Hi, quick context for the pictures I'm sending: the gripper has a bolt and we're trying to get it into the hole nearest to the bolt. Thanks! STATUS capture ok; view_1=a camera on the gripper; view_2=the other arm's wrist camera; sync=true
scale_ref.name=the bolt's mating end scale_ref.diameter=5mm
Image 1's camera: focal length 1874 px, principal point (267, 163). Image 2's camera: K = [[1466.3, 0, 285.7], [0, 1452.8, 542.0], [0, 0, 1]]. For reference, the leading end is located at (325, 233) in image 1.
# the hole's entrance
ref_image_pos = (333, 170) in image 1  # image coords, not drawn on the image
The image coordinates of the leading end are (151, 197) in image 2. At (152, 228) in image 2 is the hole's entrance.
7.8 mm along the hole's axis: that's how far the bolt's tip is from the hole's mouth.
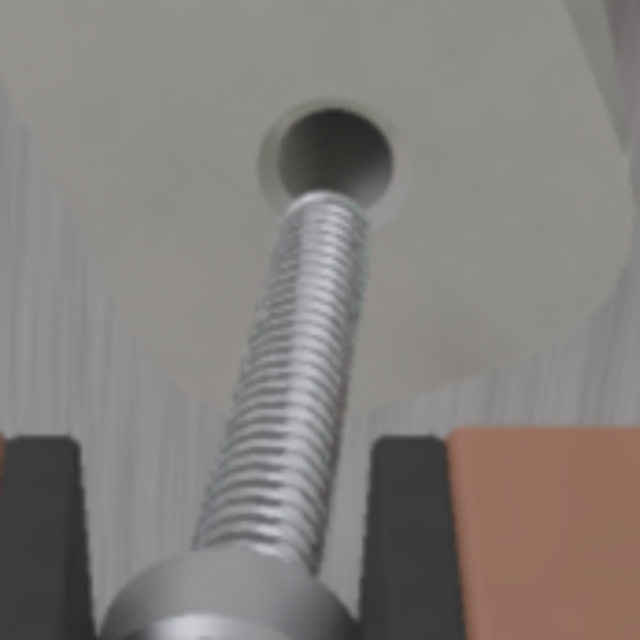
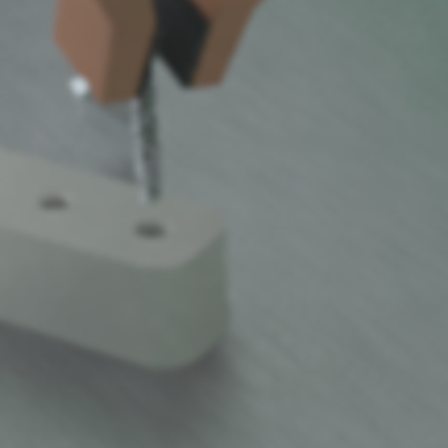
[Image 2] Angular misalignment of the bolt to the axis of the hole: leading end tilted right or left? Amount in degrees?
0°
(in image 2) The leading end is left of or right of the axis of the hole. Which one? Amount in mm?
0.3 mm right
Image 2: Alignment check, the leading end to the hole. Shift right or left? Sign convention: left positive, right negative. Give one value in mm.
0.3
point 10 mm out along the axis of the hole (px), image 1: (316, 249)
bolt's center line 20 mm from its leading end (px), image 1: (281, 440)
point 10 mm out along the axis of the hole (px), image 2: (149, 189)
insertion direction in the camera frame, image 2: [0.01, 0.73, 0.68]
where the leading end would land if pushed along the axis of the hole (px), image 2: (154, 228)
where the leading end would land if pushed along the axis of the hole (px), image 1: (338, 173)
